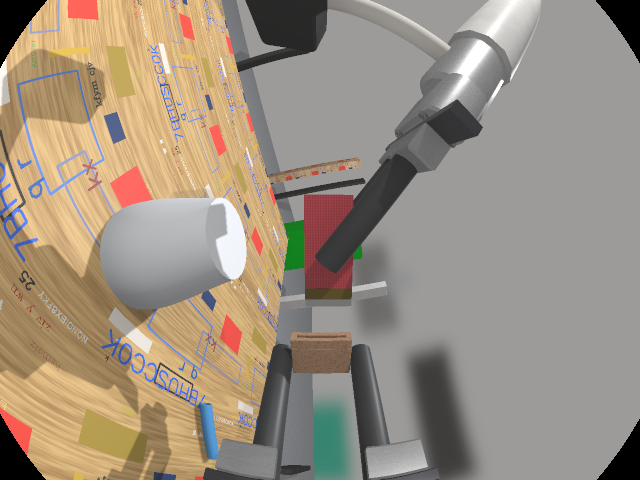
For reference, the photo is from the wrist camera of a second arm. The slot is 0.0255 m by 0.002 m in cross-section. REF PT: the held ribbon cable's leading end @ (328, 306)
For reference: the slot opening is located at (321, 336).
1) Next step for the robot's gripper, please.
Tilt the held ribbon cable's tail end 3 deg closer to the camera, pivoting on its tip. Move the held ribbon cable 3.6 mm left and 7.4 mm closer to the camera. Then slide it straight in.
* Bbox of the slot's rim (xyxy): [296, 335, 345, 337]
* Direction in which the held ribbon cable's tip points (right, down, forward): [0.00, 0.99, 0.12]
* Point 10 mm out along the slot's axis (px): (321, 320)
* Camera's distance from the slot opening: 12.2 cm
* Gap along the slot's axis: 14.5 mm
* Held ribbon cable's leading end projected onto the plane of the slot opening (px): (328, 329)
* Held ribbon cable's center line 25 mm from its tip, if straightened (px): (328, 260)
